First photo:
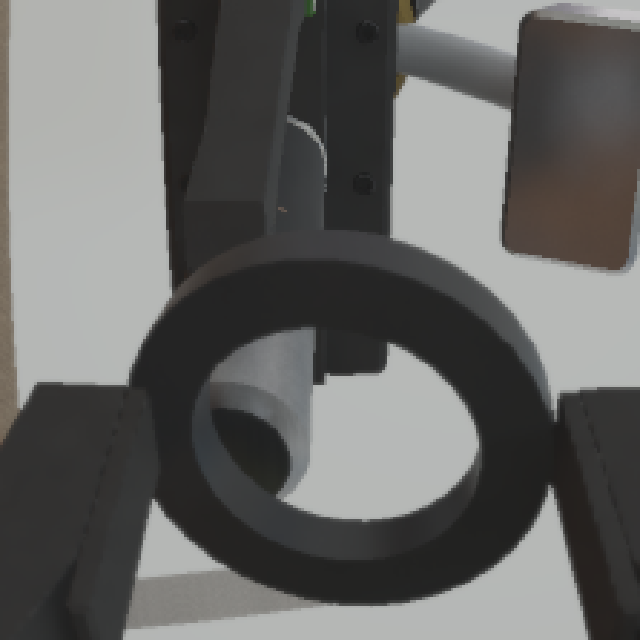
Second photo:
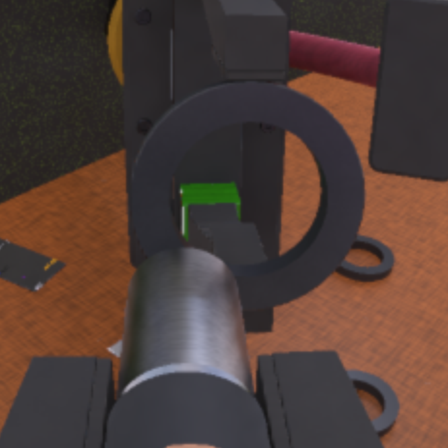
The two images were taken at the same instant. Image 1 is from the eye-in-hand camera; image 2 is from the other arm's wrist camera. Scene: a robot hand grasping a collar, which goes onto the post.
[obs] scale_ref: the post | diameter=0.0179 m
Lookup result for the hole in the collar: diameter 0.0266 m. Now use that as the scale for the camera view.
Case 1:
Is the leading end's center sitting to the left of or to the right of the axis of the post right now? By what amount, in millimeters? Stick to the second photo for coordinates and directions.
right, 12 mm
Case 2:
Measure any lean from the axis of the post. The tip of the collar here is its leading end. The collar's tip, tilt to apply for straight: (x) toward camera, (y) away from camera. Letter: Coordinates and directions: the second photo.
y
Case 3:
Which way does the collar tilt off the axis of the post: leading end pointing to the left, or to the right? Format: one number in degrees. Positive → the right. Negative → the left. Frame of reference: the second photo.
1.9
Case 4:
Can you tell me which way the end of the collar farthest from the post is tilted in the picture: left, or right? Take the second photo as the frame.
Left
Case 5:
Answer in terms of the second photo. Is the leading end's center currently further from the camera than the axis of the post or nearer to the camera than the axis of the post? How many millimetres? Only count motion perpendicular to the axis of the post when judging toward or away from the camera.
nearer, 11 mm
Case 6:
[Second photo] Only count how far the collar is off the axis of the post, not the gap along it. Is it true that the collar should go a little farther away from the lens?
Yes
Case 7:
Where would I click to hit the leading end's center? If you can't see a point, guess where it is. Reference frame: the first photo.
(343, 415)
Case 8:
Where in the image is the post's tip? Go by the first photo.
(227, 460)
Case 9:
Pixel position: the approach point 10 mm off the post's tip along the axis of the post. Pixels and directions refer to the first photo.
(219, 521)
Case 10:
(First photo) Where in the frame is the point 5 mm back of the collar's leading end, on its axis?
(335, 447)
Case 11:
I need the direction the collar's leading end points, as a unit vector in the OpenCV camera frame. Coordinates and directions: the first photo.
[0.05, -0.39, 0.92]
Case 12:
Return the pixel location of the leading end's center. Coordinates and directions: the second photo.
(249, 201)
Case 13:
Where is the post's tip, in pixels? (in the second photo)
(182, 290)
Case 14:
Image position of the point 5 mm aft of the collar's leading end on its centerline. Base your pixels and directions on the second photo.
(246, 194)
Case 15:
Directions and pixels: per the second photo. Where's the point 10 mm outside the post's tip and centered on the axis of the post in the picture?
(182, 261)
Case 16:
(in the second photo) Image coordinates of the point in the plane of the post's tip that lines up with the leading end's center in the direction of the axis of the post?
(253, 220)
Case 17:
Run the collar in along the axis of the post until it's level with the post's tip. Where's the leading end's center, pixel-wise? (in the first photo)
(342, 374)
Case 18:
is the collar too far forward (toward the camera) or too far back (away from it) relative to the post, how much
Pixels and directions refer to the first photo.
too far forward, 12 mm
